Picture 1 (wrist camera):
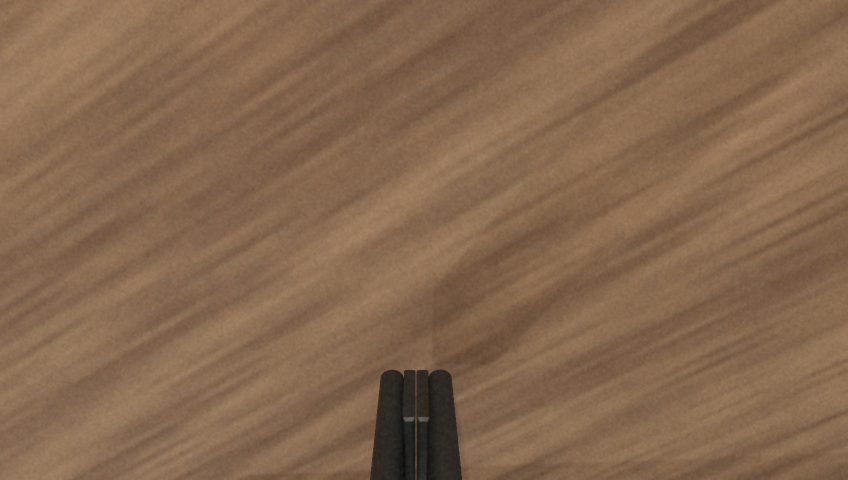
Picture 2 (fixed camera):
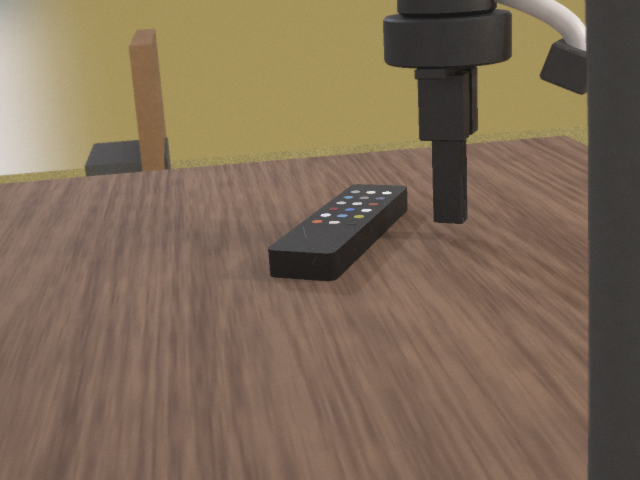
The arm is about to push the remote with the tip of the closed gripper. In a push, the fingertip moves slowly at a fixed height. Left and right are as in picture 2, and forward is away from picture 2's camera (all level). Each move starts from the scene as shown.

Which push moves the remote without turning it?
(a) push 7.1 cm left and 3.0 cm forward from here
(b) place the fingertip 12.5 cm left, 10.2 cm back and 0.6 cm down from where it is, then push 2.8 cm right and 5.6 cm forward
(b)

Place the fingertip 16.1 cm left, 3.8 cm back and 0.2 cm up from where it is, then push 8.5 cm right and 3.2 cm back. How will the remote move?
It slides, and turns counterclockwise by about 30° (seen from above).

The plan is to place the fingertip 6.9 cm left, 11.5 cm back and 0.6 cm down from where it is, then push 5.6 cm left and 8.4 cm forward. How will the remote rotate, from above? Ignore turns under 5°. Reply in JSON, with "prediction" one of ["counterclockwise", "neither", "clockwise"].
{"prediction": "clockwise"}

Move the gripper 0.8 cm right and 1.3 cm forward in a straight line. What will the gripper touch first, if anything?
Nothing

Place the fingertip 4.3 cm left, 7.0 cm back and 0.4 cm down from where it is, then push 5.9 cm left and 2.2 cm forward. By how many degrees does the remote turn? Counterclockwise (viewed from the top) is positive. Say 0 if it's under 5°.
-23

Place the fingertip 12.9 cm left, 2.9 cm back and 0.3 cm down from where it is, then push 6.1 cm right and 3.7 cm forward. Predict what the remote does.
It slides, and turns counterclockwise by about 10° (seen from above).
